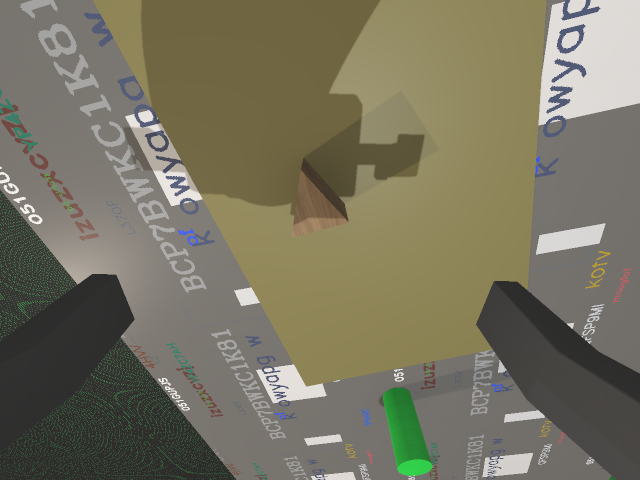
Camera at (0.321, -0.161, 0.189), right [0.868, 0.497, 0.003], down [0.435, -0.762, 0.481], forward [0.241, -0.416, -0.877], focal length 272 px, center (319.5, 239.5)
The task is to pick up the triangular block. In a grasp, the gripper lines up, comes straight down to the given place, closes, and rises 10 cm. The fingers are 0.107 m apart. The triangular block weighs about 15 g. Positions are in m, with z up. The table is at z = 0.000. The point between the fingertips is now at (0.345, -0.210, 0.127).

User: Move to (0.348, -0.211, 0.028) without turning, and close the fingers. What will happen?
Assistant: It's held firmly, and lifts cleanly.

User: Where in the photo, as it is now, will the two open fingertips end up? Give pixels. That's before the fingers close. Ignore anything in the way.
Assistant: (229, 193) and (402, 197)

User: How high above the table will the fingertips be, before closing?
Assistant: 0.028 m
